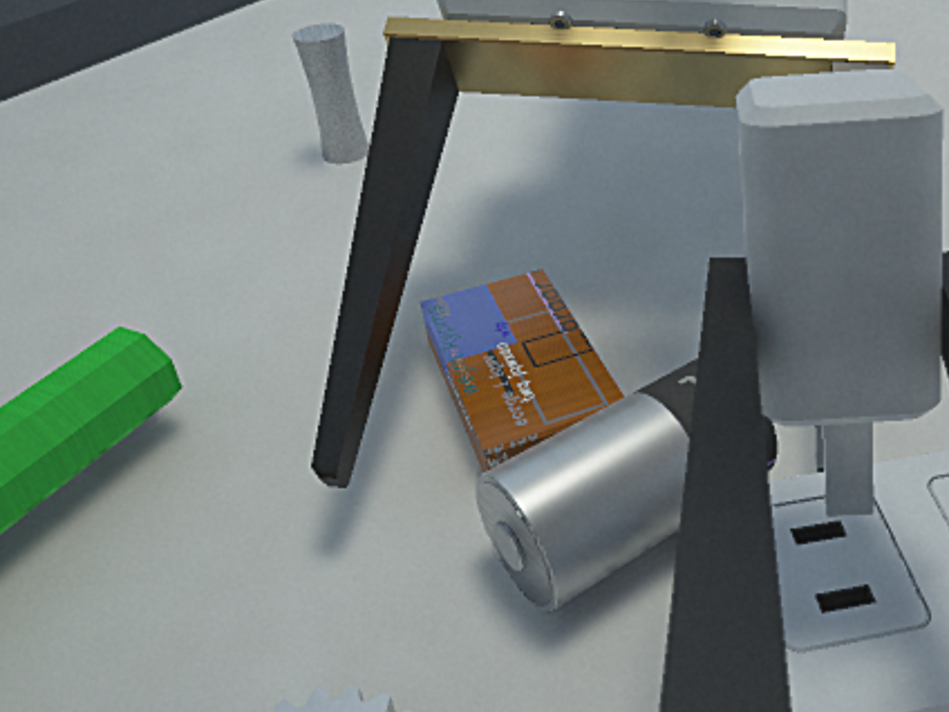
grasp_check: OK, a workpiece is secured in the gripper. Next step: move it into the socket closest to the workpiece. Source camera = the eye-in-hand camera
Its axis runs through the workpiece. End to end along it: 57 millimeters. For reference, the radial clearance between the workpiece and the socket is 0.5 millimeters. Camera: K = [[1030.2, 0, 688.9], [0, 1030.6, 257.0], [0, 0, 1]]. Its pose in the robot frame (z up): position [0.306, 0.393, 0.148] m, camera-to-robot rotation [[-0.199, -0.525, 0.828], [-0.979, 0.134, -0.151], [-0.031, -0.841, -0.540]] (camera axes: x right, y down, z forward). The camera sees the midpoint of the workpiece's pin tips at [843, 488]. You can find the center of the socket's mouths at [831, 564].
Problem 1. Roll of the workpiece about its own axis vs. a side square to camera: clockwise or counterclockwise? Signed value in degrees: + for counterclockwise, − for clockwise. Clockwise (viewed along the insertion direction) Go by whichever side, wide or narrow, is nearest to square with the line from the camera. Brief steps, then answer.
Across its leading end, its midline runs from [821, 490] to [865, 487]
Square to the camera, that would run from [820, 488] to [866, 489]
So it's rolled about 7° counterclockwise
Answer: 7

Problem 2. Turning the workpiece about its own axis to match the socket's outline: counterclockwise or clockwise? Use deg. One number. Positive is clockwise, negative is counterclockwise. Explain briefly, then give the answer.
Across its leading end, its midline runs from [821, 490] to [865, 487]
Matched to the socket, that would run from [821, 492] to [864, 485]
So it's rolled about 11° clockwise
Answer: -11

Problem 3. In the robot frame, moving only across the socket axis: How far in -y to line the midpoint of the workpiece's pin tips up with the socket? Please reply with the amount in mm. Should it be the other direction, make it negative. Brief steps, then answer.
Move right ≈ -1.0 mm, along [-0.36, -0.93, 0.00]
Move away from the camera ≈ -0.4 mm, along [0.93, -0.36, 0.00]
y: -1.0 × -0.93 + -0.4 × -0.36 = 1.1 mm
Answer: -1.1

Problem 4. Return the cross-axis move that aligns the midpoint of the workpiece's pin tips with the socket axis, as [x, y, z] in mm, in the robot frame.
[0.0, 1.1, 0.0]

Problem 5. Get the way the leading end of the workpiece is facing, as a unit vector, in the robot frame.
[-0.24, 0.01, -0.97]

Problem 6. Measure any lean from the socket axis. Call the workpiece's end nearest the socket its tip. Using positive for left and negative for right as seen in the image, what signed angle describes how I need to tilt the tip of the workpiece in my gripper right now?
5°

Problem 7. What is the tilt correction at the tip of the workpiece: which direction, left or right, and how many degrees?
Left, 5°

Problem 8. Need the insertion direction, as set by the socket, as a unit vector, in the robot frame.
[0.00, 0.00, -1.00]

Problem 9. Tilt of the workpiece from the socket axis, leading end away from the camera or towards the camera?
towards

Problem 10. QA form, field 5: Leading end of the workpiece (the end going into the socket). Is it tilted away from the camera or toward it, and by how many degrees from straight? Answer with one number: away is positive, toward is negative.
-13°
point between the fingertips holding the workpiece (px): [835, 271]
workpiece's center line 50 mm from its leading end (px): [833, 140]
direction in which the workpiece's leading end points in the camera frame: [0.07, 0.94, 0.33]
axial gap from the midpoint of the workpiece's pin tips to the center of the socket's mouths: 15.3 mm
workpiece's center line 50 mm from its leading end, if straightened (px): [865, 174]
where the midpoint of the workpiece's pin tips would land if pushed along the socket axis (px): [838, 563]
